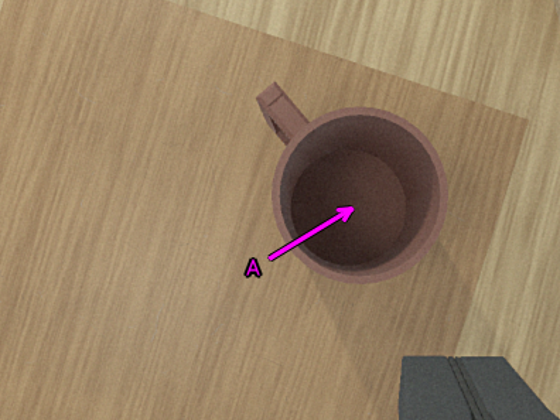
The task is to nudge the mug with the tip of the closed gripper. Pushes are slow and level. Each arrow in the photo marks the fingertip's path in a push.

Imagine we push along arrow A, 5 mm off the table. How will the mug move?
It slides, and turns counterclockwise by about 25° (seen from above).
